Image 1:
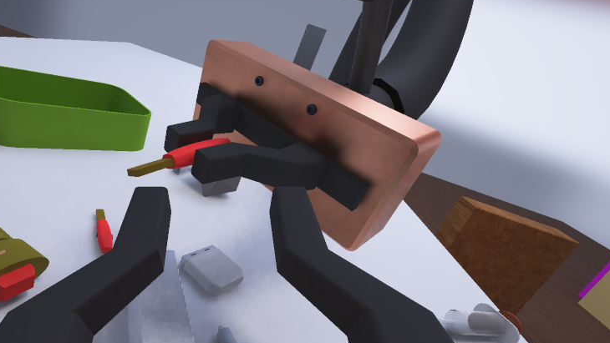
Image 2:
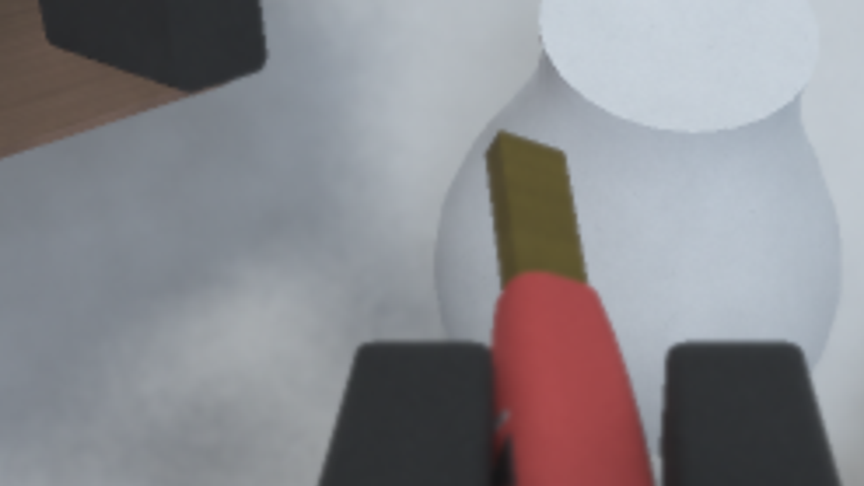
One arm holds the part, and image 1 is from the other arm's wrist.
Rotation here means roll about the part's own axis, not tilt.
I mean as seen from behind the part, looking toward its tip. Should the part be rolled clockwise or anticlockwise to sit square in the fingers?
Anticlockwise
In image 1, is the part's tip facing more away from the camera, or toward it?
Toward
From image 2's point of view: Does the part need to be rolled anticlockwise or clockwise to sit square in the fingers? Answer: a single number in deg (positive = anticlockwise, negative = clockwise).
+29
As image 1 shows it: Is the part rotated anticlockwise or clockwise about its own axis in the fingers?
Anticlockwise
